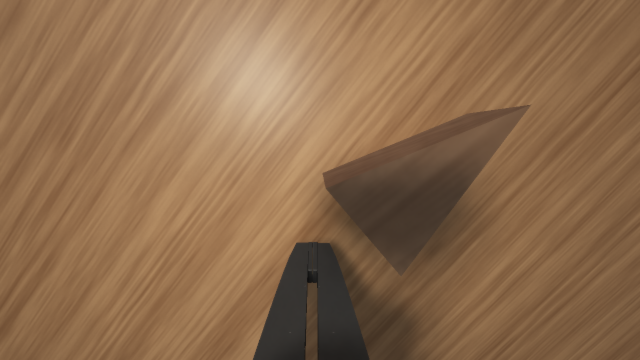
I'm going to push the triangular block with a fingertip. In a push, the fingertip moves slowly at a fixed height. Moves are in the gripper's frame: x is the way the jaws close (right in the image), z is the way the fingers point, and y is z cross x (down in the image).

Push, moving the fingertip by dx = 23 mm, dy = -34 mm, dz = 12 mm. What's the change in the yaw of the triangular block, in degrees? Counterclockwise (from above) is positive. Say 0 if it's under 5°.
-6
